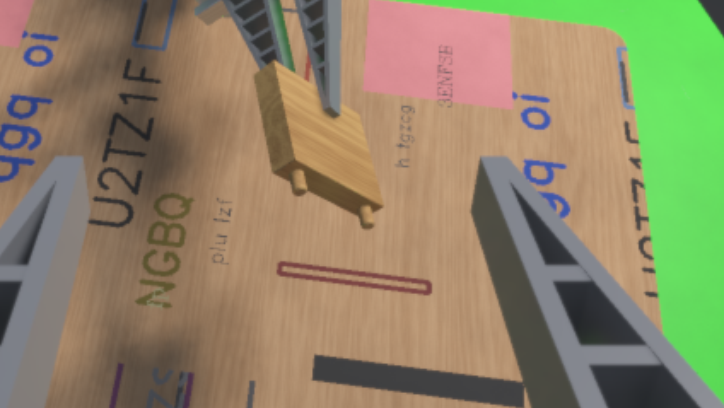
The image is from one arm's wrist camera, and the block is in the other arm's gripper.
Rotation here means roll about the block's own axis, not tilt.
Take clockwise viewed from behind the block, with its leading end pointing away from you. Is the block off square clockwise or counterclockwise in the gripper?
clockwise

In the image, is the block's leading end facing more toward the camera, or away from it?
toward

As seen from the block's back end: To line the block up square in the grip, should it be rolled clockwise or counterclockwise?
counterclockwise
